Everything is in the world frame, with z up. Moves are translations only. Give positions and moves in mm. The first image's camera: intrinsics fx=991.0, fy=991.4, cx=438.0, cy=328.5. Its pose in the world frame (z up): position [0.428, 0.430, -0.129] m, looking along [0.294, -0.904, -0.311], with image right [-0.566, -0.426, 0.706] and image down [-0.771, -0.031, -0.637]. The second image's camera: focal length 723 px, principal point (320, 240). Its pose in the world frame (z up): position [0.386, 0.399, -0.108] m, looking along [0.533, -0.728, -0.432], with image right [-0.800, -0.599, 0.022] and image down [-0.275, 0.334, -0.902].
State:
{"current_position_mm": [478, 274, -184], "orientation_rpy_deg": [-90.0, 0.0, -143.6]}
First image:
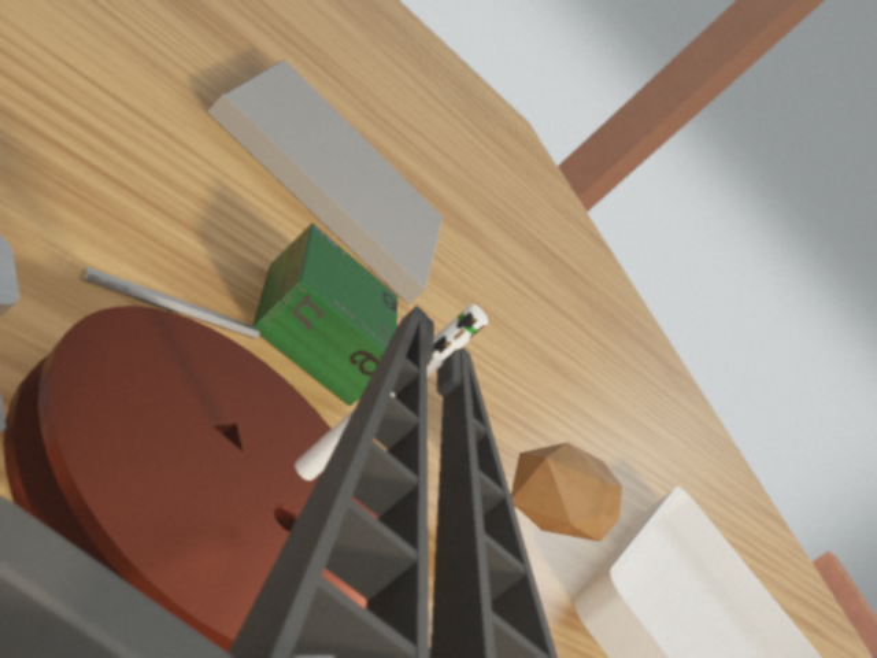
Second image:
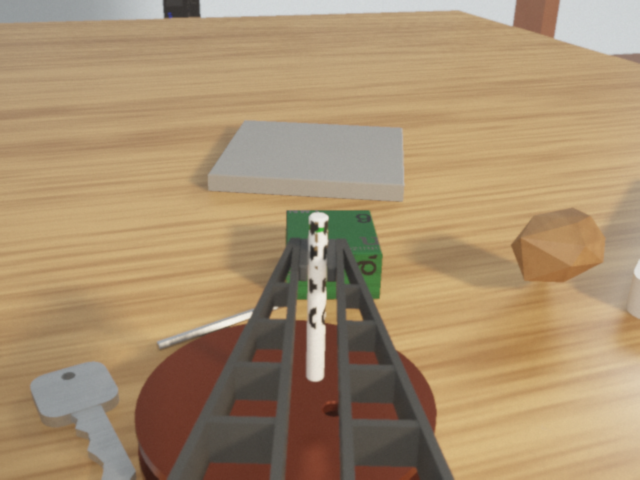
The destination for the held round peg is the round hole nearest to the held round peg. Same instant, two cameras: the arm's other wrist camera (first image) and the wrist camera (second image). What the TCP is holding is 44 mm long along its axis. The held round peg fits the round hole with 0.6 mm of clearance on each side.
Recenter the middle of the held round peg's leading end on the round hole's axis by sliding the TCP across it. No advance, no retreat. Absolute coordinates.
[474, 271, -184]

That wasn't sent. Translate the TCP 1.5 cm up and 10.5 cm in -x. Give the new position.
[373, 274, -169]
